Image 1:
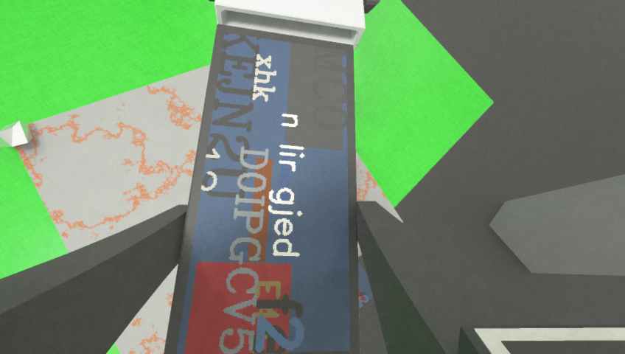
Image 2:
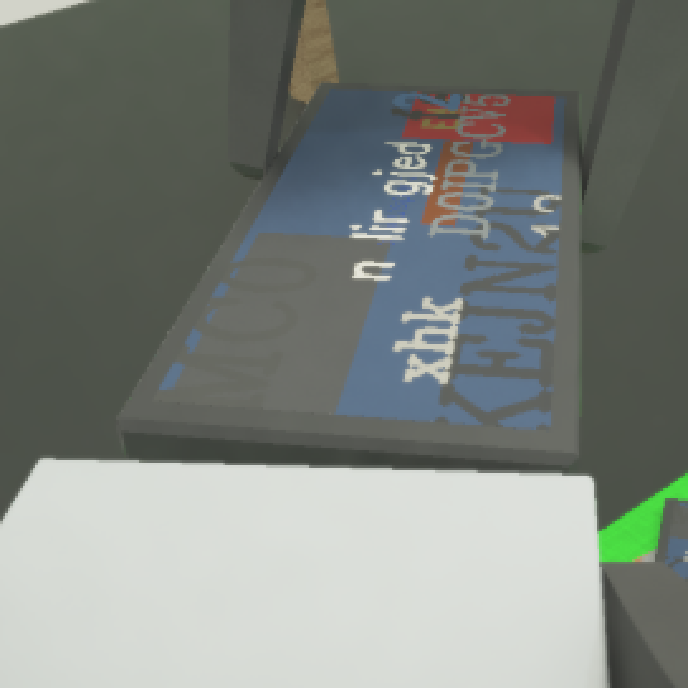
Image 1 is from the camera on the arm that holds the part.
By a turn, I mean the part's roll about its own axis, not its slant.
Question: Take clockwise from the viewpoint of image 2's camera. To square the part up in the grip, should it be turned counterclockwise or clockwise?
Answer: Clockwise
